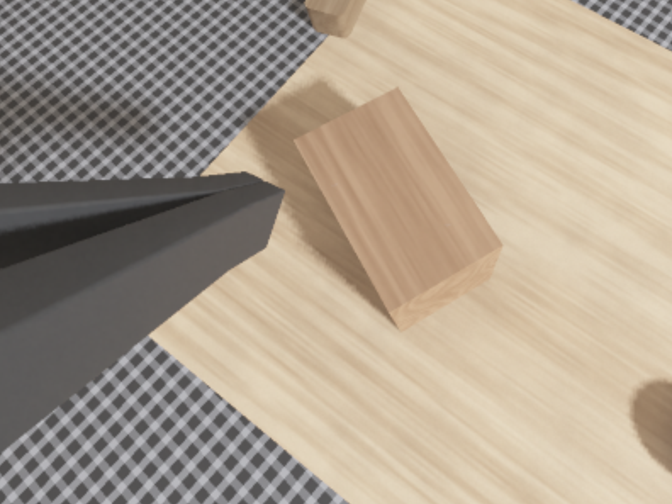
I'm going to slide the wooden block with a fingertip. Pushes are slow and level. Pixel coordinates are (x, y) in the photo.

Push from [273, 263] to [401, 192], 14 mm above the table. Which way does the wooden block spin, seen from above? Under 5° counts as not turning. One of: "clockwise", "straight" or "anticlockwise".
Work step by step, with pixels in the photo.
In the photo, it goes mostly right.
The center of mass is at [399, 215]. Projected to the push's height, it's at [402, 227].
The push's line passes above the center of mass.
Pushing right, above the center of mass, turns it clockwise.
Answer: clockwise
